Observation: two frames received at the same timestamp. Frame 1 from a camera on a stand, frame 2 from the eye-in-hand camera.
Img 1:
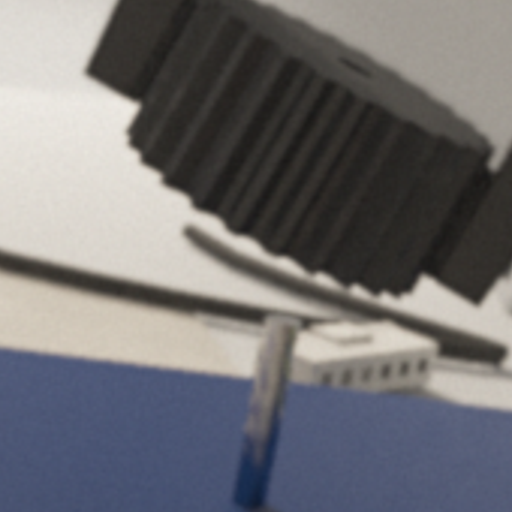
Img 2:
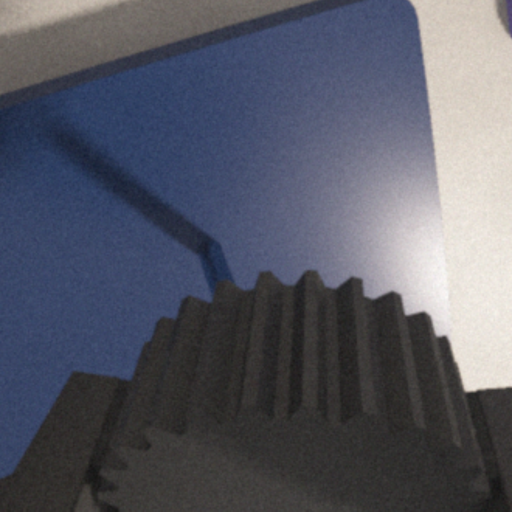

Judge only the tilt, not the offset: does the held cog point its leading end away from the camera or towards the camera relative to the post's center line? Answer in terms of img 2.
away
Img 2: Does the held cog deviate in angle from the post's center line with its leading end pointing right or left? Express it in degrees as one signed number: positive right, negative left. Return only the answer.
19
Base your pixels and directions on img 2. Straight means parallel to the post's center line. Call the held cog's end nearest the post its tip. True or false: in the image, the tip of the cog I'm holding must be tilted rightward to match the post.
False
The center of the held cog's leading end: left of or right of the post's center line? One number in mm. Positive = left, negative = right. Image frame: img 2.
-4.7
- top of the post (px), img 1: [284, 319]
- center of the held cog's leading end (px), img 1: [271, 208]
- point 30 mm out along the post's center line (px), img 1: [323, 116]
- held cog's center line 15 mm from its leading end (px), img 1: [324, 120]
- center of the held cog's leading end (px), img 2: [297, 395]
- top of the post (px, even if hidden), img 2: [241, 336]
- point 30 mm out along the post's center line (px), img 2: [297, 476]
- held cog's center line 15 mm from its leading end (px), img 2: [294, 472]
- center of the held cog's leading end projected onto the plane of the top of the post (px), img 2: [269, 331]
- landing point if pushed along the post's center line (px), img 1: [251, 313]
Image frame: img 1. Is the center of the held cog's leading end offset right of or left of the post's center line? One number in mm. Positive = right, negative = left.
-4.8
